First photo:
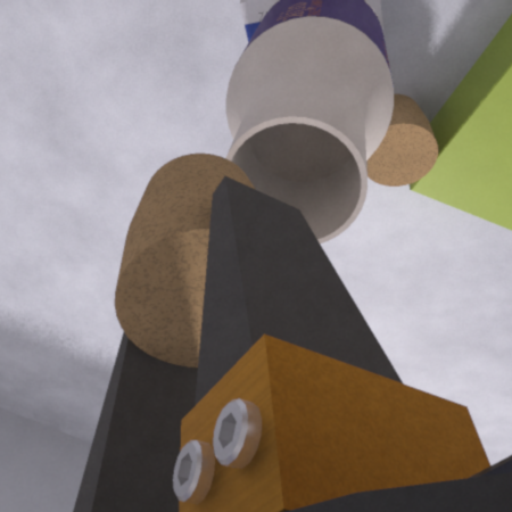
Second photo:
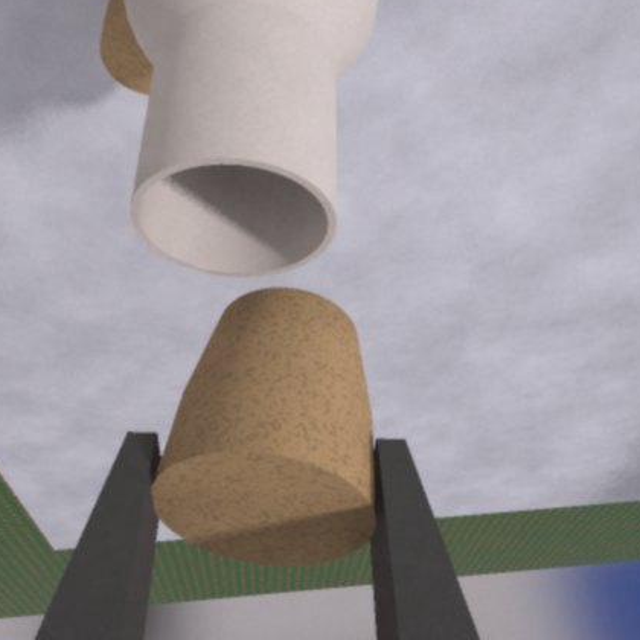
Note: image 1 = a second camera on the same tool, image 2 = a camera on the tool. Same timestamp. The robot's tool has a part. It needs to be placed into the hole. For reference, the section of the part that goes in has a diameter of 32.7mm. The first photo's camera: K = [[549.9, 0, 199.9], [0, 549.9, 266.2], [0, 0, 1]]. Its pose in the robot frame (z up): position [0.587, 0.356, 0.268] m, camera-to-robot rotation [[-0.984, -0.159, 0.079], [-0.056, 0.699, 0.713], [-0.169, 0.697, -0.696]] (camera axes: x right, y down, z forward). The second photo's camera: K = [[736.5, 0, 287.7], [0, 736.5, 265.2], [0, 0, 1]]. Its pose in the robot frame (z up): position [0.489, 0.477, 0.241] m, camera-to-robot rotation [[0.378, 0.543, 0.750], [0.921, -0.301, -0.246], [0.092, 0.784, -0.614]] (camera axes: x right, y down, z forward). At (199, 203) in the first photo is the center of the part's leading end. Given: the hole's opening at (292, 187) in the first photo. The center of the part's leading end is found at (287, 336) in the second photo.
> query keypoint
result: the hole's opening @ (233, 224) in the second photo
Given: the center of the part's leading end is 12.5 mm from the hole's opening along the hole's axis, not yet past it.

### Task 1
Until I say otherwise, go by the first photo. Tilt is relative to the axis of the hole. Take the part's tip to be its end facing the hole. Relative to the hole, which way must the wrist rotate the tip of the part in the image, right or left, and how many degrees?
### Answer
Right, 15.3 degrees

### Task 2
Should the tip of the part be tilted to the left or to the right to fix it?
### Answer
The tip should be tilted to the right.

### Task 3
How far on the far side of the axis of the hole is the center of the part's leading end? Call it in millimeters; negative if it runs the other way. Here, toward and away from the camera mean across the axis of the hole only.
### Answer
5.0

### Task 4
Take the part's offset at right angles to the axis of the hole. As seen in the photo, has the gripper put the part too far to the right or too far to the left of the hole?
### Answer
It has put it too far to the left.

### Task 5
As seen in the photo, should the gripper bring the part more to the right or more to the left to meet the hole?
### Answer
It should bring it more to the right.
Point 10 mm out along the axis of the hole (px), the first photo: (288, 206)
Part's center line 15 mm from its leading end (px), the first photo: (202, 239)
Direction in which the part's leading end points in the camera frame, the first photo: [-0.05, -0.62, 0.78]
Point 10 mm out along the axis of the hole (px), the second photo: (230, 273)
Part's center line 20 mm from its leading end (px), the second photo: (274, 426)
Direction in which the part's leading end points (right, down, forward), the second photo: [0.11, -0.69, 0.72]
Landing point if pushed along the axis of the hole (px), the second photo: (289, 279)
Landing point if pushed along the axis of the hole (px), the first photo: (209, 179)
